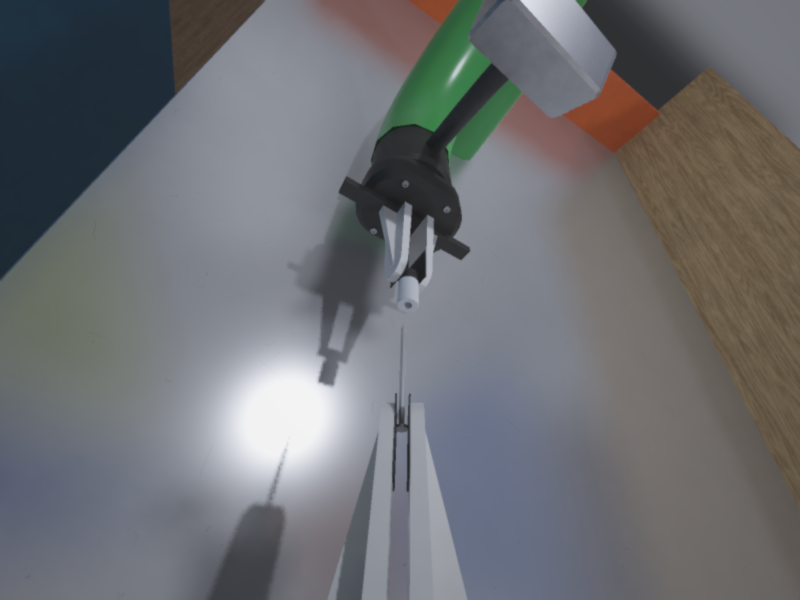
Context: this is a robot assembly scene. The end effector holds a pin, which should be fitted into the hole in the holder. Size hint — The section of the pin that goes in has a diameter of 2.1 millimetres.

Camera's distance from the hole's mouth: 17.1 cm
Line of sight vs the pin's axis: 49°
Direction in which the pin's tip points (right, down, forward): [0.02, -0.71, 0.70]
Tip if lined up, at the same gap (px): (407, 348)

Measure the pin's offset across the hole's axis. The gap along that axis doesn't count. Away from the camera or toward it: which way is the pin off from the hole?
toward

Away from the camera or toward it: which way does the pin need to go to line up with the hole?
away

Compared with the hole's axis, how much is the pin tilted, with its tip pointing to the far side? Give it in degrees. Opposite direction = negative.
1

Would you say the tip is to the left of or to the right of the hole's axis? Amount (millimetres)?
Left, 1.9 mm
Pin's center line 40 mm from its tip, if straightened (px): (400, 412)
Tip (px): (403, 323)
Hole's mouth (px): (407, 305)
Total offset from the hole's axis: 18.6 mm
